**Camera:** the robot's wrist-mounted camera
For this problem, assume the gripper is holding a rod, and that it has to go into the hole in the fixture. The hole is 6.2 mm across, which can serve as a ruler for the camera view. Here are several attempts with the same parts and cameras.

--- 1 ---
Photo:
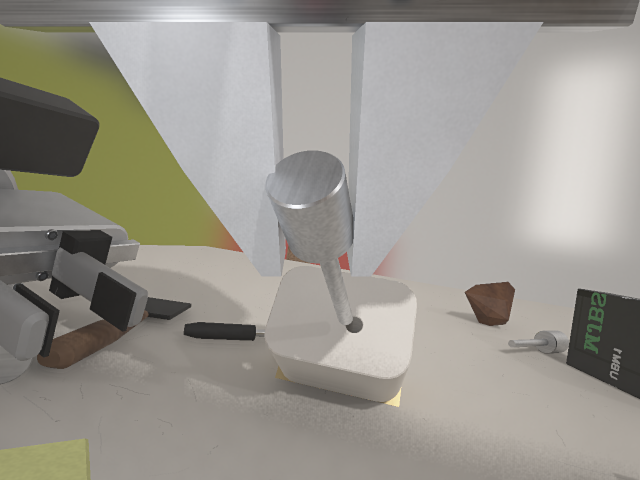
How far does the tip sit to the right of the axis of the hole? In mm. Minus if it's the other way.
-2.9
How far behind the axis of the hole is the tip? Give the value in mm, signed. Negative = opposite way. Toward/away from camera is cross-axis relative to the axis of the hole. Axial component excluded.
-0.1
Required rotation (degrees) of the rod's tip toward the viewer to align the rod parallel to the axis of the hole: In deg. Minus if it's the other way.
-3
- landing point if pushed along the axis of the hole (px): [345, 324]
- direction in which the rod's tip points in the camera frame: [0.19, 0.60, 0.78]
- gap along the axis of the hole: 6.2 mm

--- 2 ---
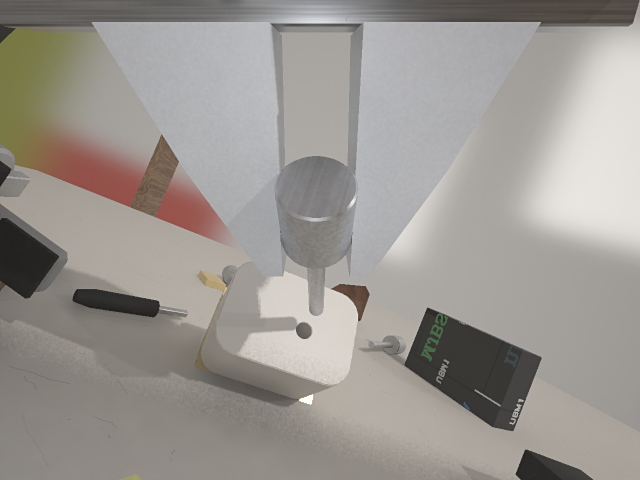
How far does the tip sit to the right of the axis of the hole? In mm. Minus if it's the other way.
-0.2
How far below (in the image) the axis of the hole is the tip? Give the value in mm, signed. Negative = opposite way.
-4.1
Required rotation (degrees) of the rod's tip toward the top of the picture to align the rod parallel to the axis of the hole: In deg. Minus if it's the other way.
2
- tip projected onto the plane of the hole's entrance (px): [303, 319]
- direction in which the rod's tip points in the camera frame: [0.00, 0.53, 0.85]
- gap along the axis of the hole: 12.6 mm

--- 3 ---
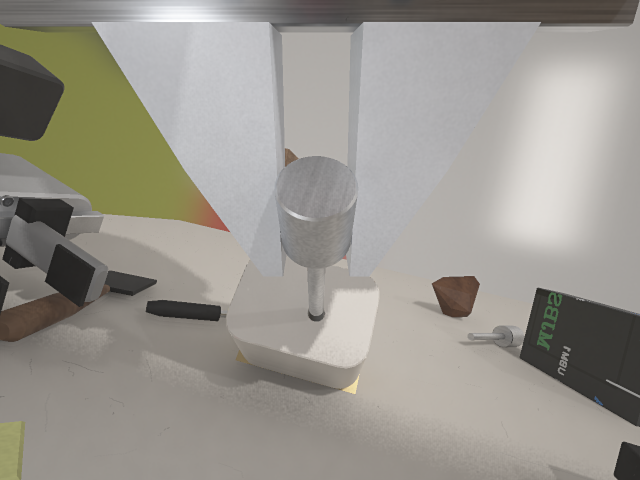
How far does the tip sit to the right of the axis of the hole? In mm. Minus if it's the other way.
0.0
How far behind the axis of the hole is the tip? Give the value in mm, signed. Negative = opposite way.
0.0
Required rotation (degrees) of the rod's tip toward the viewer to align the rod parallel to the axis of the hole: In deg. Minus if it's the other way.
0
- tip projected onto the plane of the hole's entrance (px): [316, 312]
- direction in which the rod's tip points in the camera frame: [0.00, 0.53, 0.85]
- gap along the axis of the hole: 3.9 mm

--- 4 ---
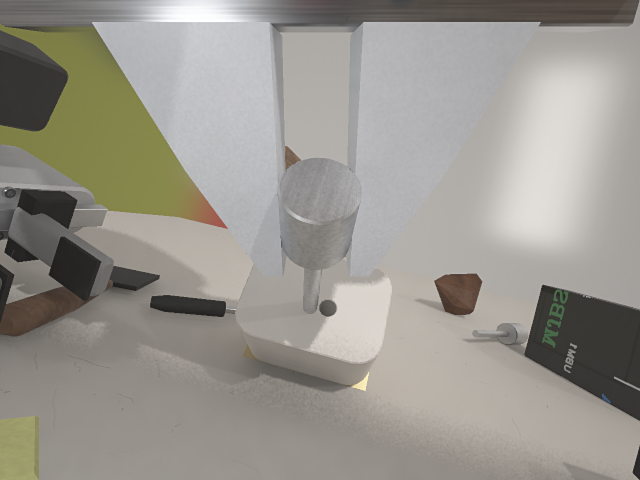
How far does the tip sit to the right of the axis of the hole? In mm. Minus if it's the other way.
-6.3
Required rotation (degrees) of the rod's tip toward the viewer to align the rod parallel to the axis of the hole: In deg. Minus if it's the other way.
1
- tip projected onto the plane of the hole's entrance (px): [310, 307]
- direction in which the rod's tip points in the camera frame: [-0.04, 0.51, 0.86]
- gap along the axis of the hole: 0.2 mm

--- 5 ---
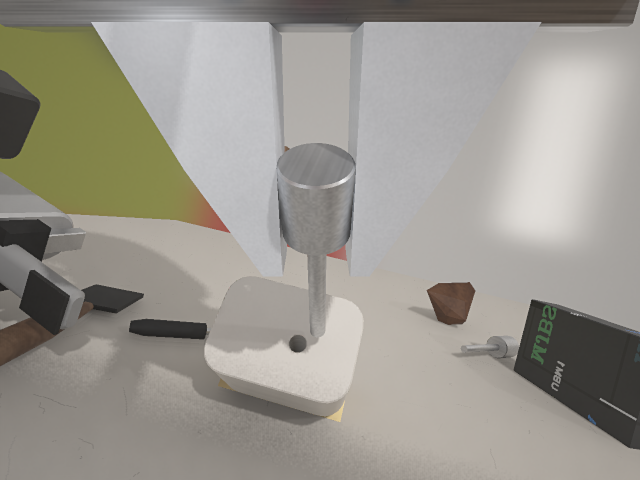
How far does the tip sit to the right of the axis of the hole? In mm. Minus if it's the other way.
7.1
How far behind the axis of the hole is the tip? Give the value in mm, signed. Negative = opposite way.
2.2
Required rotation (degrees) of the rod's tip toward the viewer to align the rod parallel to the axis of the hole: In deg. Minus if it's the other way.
-14
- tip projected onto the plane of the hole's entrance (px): [317, 335]
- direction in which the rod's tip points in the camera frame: [0.01, 0.71, 0.71]
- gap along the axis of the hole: 5.8 mm

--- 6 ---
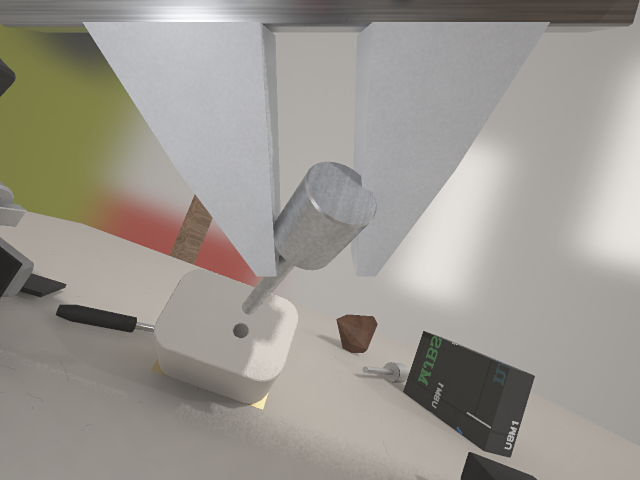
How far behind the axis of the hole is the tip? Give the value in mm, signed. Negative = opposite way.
-2.7
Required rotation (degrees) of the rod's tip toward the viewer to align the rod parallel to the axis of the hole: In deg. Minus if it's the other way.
1
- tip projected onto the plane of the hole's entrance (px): [240, 336]
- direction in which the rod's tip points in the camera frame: [-0.43, 0.50, 0.76]
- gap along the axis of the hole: 26.9 mm
